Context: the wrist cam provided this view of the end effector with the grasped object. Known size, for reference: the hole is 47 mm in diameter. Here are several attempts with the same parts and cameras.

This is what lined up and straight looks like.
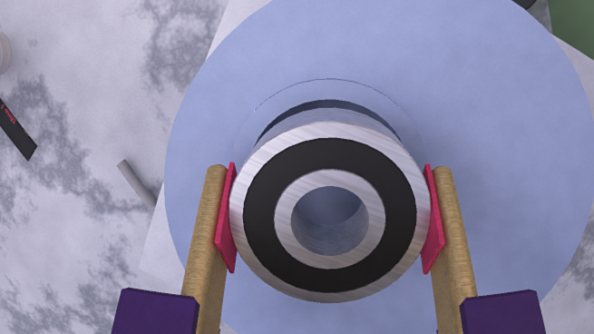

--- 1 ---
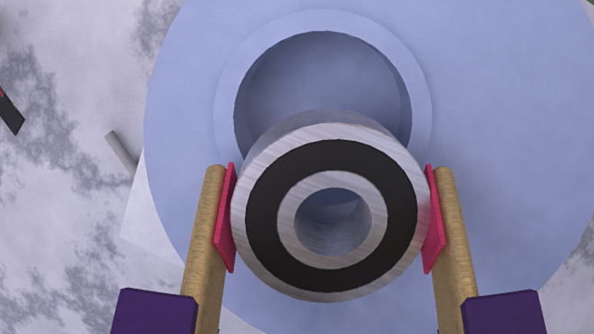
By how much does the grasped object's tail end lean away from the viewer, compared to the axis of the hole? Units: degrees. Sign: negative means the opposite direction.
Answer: +1
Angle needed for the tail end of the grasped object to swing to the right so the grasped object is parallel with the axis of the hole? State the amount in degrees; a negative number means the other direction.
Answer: -5
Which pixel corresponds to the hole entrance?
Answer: (322, 122)
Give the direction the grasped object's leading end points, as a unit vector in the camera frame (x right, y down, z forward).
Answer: [-0.08, -0.16, 0.98]
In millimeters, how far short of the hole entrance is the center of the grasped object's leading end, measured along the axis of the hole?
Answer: Unclear from nearly end-on: about 0 to 6 mm. A look from the side would settle it.

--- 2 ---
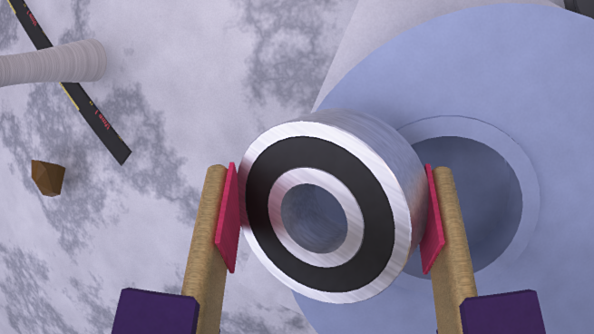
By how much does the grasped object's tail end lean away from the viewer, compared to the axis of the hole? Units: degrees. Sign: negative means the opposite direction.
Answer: +1
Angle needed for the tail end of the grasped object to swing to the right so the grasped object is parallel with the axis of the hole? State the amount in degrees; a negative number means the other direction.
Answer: +17
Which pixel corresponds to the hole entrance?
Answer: (445, 213)
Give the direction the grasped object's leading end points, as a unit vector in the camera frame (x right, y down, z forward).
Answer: [0.47, -0.13, 0.87]
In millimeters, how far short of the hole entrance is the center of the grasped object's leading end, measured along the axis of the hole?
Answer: 12.4 mm

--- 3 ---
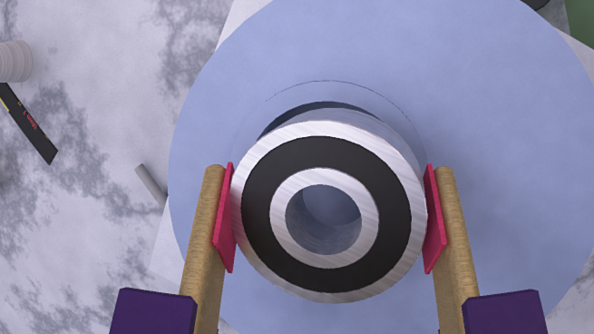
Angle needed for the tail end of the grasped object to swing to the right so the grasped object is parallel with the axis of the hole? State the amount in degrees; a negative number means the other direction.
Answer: +7
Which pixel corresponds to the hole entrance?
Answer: (327, 183)
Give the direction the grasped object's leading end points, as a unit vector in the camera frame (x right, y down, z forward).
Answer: [0.19, -0.12, 0.97]
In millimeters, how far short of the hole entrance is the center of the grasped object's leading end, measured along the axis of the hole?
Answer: 9.9 mm
